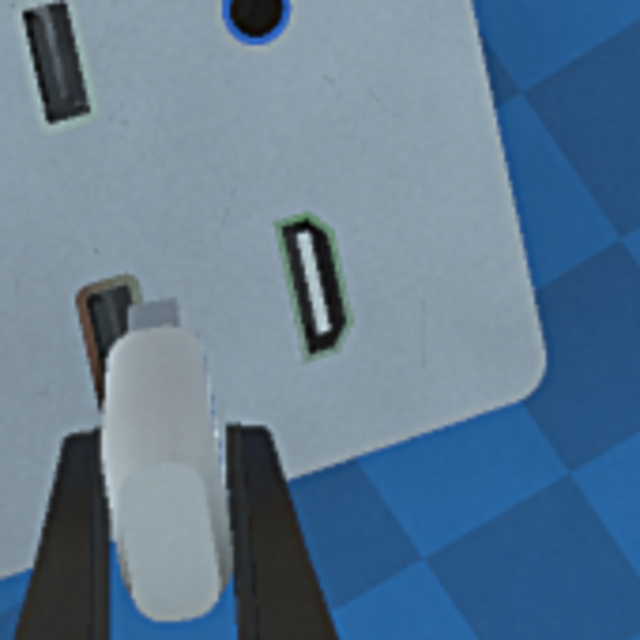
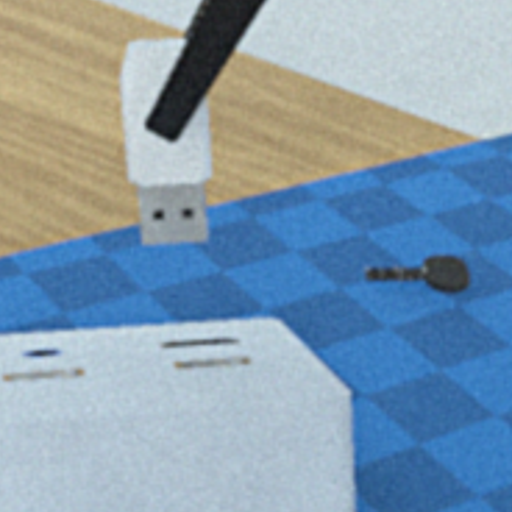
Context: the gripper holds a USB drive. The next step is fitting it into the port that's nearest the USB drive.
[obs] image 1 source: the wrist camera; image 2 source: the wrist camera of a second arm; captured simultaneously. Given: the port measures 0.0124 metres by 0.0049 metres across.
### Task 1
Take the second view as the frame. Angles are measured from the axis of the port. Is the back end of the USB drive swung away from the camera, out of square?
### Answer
No
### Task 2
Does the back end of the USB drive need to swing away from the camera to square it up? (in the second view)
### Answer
Yes
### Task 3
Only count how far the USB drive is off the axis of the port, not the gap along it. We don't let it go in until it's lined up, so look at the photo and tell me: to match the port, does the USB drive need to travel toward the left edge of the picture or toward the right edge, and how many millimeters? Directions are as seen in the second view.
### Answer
Toward the right edge, 6 mm
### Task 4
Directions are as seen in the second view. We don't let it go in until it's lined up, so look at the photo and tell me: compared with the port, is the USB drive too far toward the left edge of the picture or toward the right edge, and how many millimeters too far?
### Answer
Toward the left edge, 6 mm
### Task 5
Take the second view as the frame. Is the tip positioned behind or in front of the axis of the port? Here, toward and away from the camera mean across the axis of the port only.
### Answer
In front
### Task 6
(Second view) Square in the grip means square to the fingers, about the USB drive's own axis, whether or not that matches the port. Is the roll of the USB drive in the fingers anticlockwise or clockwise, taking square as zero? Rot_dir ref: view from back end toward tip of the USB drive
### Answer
Anticlockwise
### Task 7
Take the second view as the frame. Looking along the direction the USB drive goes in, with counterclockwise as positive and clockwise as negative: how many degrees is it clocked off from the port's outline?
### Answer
-3°
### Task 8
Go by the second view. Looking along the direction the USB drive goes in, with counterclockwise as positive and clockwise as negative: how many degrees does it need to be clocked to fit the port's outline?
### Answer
3°
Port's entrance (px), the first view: (119, 345)
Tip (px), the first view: (163, 364)
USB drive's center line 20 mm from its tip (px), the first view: (165, 450)
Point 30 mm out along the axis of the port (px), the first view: (198, 446)
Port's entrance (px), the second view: (212, 363)
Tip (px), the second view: (174, 239)
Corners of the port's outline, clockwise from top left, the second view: (178, 363), (243, 358), (246, 363), (180, 367)
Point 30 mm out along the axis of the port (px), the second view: (203, 205)
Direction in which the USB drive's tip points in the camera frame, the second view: [-0.02, 0.89, 0.45]
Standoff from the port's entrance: 24 mm
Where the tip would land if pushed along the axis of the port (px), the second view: (182, 365)
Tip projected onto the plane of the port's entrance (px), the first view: (104, 295)
